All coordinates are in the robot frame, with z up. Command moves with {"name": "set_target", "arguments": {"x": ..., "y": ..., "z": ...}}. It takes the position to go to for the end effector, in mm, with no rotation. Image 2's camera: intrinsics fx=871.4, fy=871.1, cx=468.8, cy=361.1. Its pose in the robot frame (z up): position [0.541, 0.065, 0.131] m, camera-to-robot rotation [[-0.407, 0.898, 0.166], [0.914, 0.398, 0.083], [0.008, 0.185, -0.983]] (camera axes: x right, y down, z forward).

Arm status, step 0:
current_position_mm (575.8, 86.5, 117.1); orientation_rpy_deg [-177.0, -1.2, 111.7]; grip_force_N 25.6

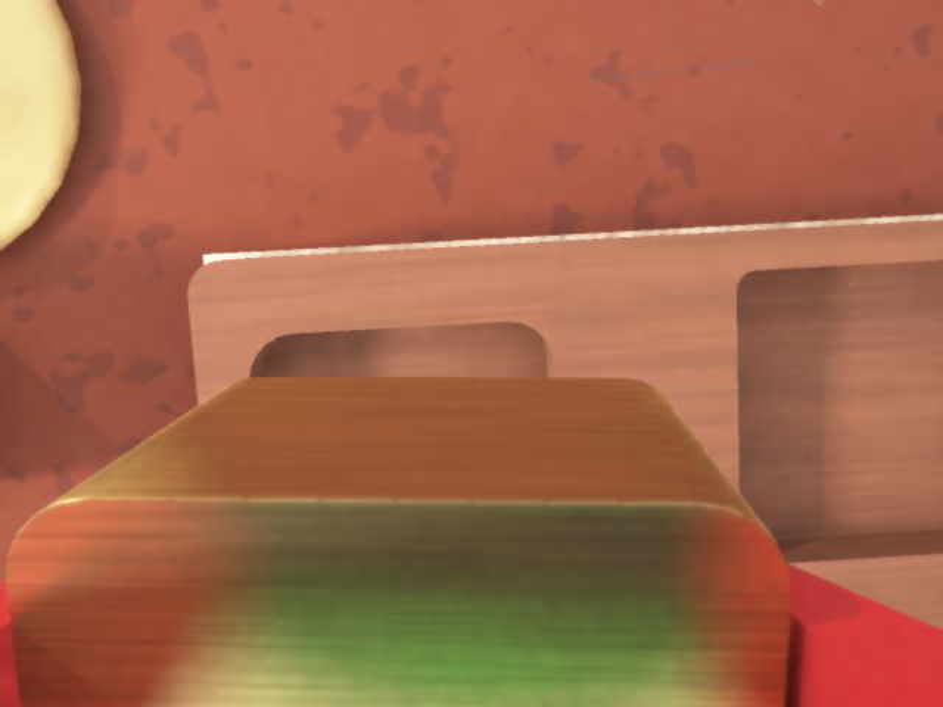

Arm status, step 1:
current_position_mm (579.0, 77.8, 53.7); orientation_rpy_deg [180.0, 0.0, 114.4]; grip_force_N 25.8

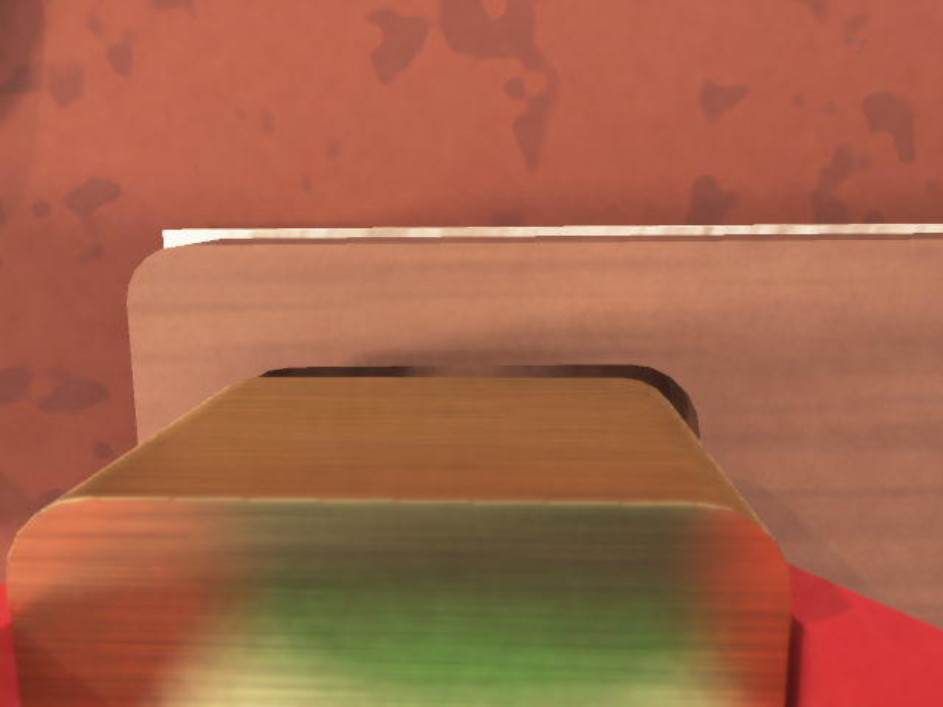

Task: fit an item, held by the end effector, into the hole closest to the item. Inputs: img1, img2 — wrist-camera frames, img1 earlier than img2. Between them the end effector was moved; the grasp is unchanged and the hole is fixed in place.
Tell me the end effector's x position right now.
579.0
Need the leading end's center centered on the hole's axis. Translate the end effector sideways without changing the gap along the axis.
{"name": "set_target", "arguments": {"x": 581.0, "y": 81.5, "z": 53.7}}
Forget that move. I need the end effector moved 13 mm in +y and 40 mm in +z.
{"name": "set_target", "arguments": {"x": 579.0, "y": 90.8, "z": 93.7}}
